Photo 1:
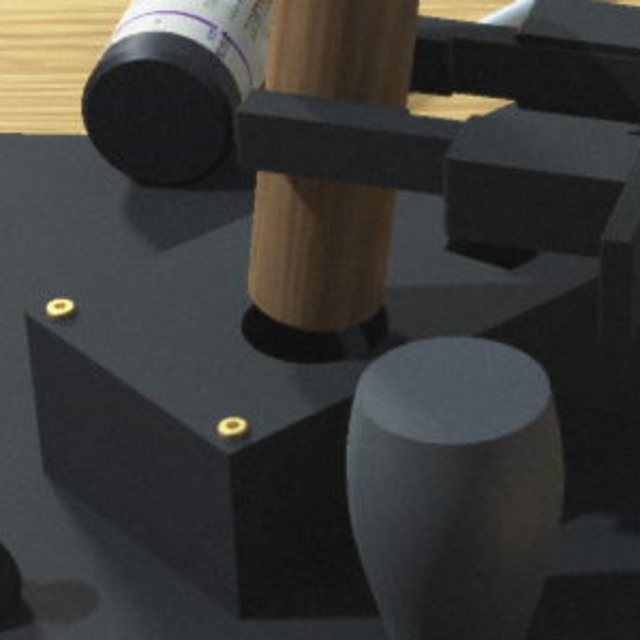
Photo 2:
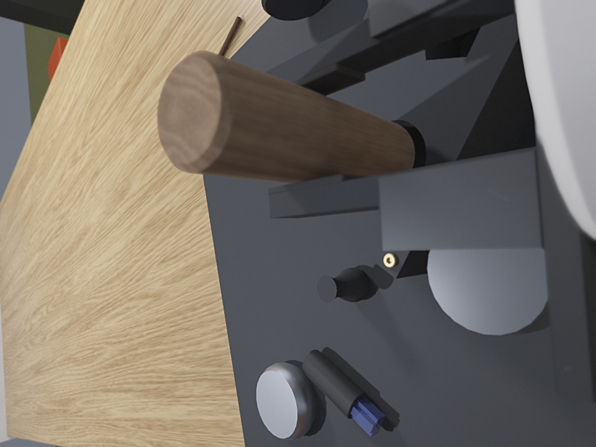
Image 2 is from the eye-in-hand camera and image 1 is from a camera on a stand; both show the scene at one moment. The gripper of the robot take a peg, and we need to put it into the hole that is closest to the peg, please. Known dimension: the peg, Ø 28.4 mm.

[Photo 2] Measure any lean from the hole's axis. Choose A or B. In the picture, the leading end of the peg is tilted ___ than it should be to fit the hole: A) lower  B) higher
A
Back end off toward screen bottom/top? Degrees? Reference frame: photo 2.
Toward screen top, 2°
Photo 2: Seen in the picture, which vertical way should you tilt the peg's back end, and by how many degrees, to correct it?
Down, 2°
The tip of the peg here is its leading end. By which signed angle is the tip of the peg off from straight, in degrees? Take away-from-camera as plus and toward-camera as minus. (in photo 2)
+8°
